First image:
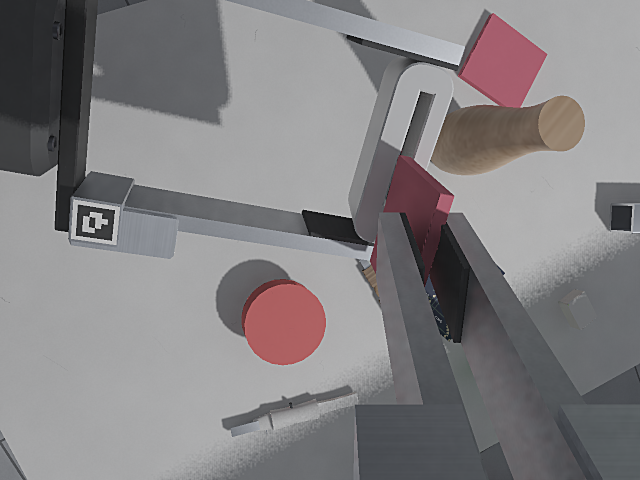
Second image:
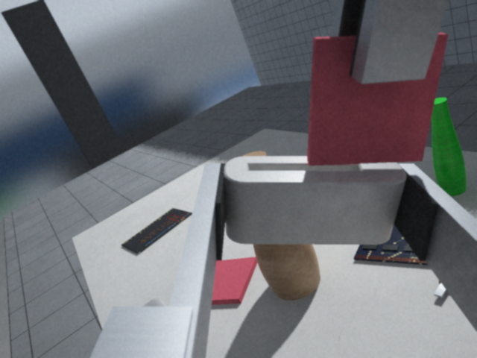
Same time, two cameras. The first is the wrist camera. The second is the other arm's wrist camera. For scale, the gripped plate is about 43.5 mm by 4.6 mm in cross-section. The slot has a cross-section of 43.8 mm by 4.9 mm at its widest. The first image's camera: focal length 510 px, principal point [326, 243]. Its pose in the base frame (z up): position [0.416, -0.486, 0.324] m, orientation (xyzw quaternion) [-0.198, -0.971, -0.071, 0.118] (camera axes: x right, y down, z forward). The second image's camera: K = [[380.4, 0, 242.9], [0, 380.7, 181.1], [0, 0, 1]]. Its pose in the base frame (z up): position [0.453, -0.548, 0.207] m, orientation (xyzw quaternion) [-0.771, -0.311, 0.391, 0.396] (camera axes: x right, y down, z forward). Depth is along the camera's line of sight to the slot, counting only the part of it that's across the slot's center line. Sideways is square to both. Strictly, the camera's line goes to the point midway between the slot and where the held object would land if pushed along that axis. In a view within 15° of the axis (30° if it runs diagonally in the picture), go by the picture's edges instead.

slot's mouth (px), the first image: [407, 152]
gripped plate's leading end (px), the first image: [389, 210]
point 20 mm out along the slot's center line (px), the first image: [419, 167]
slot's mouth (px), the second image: [304, 166]
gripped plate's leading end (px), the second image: [363, 161]
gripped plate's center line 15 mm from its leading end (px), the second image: [368, 124]
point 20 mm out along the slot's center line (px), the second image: [309, 119]
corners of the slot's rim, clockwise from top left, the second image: [248, 163], [358, 163], [361, 170], [248, 169]
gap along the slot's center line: 3 mm
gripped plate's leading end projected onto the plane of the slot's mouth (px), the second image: [362, 167]
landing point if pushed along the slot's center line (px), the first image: [388, 208]
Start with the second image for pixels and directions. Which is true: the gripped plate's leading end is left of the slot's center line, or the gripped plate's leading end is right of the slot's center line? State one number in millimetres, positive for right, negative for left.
22
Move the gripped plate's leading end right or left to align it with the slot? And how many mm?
22 mm left
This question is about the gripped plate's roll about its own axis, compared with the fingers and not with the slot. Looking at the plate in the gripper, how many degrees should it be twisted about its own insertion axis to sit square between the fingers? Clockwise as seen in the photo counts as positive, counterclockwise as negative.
-13°
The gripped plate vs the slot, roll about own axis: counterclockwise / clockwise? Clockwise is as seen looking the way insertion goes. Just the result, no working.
counterclockwise
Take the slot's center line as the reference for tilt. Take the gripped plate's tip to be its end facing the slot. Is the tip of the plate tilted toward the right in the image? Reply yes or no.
yes
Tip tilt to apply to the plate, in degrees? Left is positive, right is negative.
+3°
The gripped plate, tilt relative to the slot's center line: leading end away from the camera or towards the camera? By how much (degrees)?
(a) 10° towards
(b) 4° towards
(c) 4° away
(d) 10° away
b
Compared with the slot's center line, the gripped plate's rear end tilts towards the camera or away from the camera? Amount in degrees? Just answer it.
4° away
